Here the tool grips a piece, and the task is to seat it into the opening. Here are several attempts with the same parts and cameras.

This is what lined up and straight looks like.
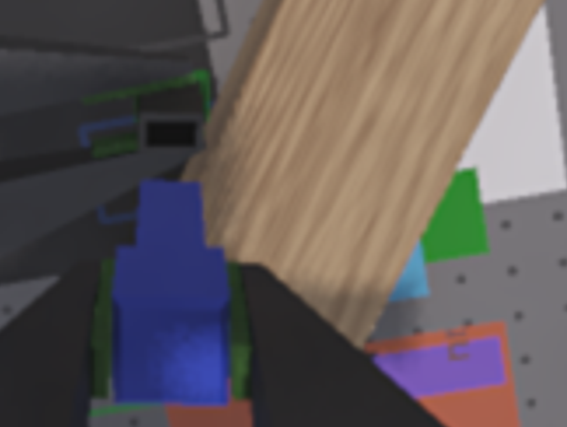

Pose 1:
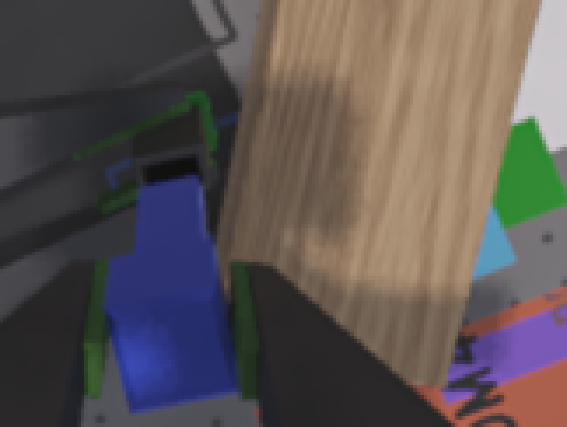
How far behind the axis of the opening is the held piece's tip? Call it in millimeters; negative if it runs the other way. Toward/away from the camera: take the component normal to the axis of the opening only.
0.0
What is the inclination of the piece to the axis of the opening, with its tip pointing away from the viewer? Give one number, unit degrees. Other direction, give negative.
0.0
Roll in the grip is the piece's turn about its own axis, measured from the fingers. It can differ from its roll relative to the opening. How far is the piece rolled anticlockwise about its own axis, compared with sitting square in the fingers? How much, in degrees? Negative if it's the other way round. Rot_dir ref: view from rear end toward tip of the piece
13.5
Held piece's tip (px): (172, 195)
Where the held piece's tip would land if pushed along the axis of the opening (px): (172, 174)
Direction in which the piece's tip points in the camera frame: [0.05, -0.15, 0.99]

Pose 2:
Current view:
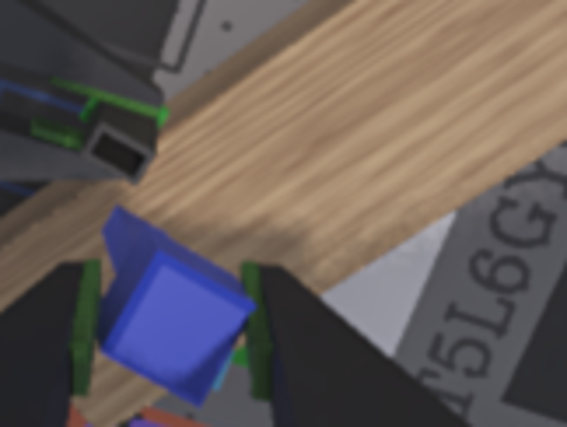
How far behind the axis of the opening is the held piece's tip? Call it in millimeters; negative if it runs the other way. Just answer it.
2.2
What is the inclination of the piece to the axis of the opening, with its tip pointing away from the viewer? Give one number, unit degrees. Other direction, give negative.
10.4
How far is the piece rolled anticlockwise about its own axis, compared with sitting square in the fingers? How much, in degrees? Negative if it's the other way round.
-30.1
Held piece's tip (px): (134, 232)
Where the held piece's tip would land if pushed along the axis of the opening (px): (139, 169)
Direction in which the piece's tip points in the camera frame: [-0.09, 0.02, 1.00]

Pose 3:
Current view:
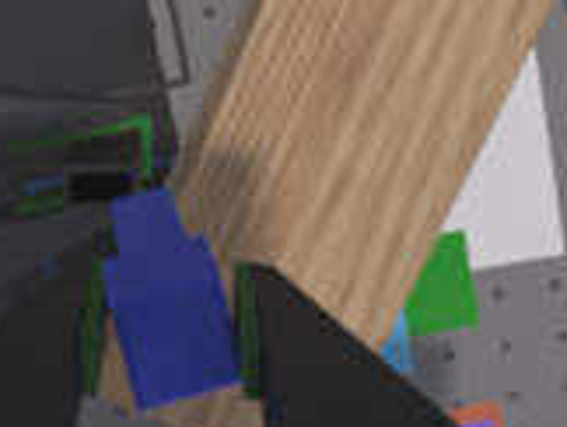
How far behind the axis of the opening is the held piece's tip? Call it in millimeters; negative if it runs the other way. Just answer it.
0.7
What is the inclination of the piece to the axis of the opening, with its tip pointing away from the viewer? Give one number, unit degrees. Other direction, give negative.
0.9
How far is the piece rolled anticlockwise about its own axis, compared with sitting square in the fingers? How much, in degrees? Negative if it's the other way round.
14.7
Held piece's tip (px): (143, 207)
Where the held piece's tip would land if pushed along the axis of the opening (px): (143, 199)
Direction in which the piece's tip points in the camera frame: [-0.06, -0.10, 0.99]

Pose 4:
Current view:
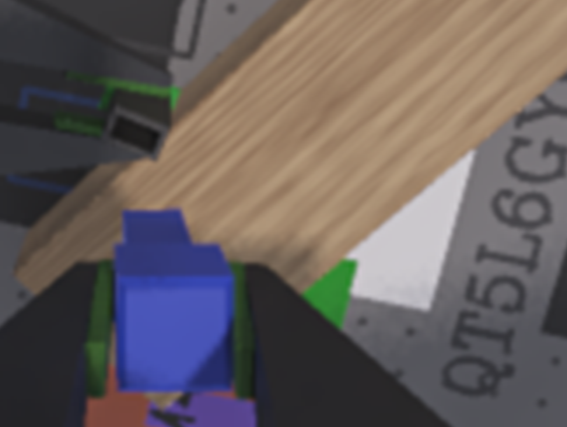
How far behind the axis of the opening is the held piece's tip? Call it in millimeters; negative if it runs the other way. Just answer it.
0.2
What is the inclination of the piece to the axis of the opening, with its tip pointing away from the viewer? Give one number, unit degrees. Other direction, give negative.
7.9
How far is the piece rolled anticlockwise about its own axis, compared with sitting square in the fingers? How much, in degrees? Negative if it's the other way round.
0.3
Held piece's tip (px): (151, 224)
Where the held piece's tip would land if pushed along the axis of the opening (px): (155, 136)
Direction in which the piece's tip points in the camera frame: [-0.02, -0.02, 1.00]

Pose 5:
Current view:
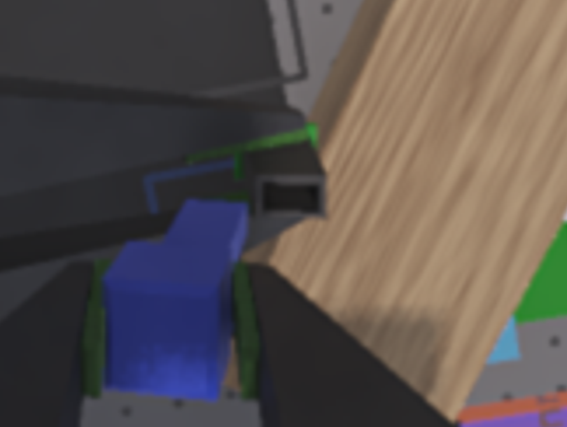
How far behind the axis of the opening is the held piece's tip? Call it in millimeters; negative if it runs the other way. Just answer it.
-3.3
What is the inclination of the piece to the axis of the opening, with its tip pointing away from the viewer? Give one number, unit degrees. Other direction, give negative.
5.7
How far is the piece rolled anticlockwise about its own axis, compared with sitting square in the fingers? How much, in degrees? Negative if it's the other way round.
-0.3
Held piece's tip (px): (216, 216)
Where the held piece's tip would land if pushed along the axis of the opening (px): (213, 192)
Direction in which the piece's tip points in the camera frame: [0.21, -0.06, 0.97]

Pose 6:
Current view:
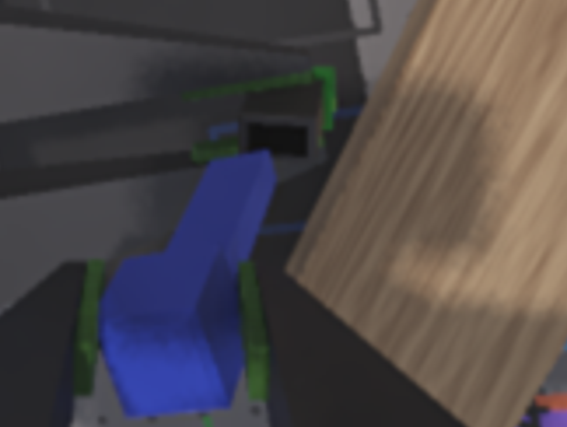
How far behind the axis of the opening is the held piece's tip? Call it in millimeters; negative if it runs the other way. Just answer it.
4.9
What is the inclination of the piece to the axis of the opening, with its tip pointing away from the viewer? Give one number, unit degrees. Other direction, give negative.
-9.0
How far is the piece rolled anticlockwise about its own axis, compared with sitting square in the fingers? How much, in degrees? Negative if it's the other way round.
18.8
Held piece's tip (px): (243, 169)
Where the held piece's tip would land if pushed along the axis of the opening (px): (246, 162)
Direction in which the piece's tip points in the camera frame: [0.30, -0.28, 0.91]

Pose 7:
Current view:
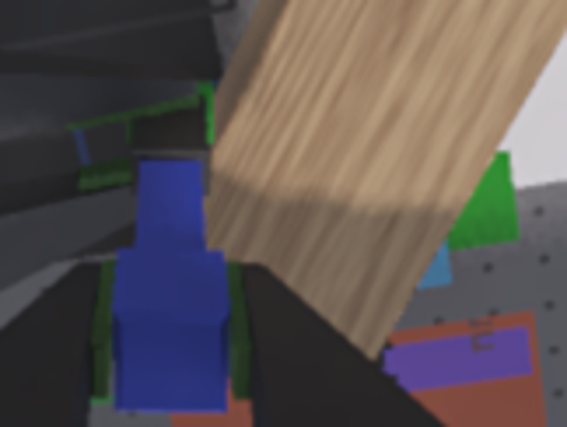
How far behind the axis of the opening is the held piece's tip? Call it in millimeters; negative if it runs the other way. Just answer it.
0.0
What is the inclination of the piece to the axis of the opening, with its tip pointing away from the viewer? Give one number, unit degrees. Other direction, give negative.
-0.2
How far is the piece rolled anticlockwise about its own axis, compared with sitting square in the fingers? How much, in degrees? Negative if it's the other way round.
0.0
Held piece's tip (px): (170, 175)
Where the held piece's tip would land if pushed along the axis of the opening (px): (170, 175)
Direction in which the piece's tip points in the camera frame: [0.04, -0.25, 0.97]
